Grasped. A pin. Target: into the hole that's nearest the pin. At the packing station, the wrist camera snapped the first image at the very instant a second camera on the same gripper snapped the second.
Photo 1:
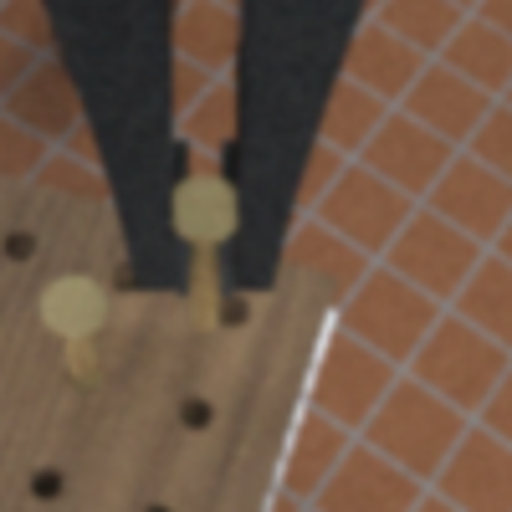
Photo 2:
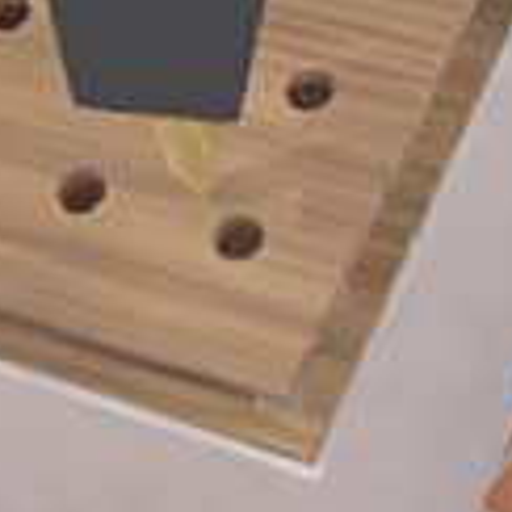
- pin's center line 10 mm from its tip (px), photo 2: (181, 133)
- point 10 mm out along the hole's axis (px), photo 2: (216, 177)
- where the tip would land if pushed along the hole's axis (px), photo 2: (204, 198)
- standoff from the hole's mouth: 0.2 mm
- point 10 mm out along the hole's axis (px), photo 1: (237, 283)
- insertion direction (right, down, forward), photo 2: [0.22, 0.33, 0.92]
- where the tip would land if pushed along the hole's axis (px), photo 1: (204, 332)
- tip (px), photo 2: (204, 197)
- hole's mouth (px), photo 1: (232, 310)
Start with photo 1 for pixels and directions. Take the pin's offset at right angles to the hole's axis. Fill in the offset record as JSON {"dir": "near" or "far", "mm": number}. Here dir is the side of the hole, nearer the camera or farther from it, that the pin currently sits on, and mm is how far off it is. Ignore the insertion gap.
{"dir": "near", "mm": 4.0}
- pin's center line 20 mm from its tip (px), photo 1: (204, 277)
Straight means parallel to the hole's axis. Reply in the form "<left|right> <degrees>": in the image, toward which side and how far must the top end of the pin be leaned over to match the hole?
right 2
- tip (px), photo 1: (204, 332)
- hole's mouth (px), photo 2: (237, 236)
